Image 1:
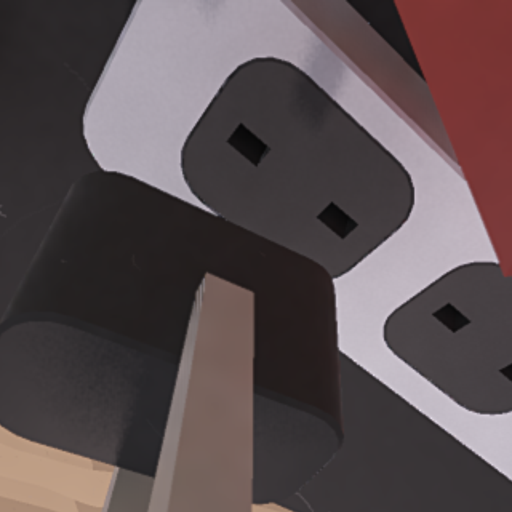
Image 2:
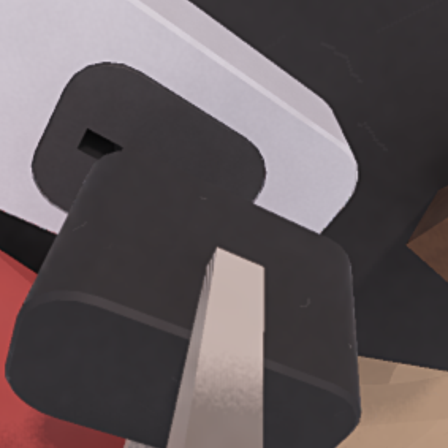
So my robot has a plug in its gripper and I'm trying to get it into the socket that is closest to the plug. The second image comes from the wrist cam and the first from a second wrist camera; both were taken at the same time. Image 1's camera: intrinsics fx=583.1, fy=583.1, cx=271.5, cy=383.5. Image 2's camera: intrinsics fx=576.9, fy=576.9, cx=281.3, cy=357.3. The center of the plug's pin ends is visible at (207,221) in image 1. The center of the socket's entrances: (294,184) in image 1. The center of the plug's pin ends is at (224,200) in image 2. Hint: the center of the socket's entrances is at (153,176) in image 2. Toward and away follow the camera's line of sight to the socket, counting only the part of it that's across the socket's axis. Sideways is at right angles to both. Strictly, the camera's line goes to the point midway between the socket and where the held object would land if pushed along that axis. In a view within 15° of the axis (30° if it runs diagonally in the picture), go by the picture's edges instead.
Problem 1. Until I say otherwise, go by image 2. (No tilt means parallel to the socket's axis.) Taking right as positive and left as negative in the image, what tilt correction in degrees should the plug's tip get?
-11.0°

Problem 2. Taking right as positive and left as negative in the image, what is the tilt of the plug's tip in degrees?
11.0°

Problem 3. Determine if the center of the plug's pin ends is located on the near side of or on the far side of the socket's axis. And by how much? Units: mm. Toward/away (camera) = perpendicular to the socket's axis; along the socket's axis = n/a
near side, 2.3 mm

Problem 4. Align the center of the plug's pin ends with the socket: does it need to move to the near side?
no

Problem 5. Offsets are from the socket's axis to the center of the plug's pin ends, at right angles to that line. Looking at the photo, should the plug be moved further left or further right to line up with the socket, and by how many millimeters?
Further left, 13.0 mm

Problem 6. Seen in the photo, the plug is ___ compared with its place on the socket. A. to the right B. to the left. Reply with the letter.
A

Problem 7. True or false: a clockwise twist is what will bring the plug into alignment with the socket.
True

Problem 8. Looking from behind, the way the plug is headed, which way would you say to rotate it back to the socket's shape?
Clockwise.
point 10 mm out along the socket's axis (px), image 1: (283,211)
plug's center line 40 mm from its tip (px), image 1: (174,385)
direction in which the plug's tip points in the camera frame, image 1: [0.04, -0.74, 0.67]
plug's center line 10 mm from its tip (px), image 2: (218,232)
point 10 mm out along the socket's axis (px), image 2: (153,204)
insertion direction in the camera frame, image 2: [-0.16, -0.73, 0.67]
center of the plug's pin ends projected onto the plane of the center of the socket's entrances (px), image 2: (218,162)
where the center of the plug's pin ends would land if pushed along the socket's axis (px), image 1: (228,184)
